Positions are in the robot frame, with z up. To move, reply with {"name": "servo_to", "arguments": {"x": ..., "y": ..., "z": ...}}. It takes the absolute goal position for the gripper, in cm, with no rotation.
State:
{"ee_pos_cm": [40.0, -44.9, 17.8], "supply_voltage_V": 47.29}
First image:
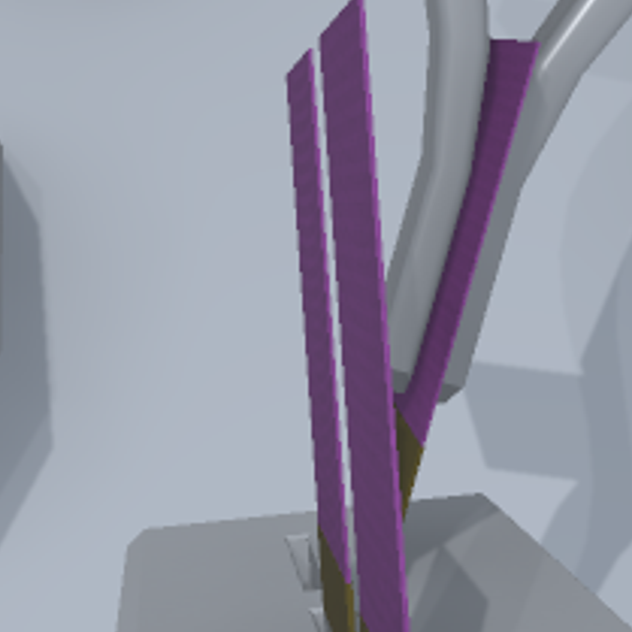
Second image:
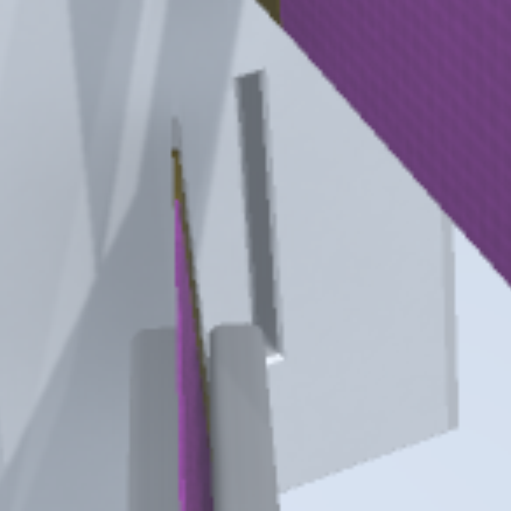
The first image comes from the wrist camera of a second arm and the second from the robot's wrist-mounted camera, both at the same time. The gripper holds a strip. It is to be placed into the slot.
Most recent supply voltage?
47.29 V

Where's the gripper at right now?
[40.0, -44.9, 17.8]
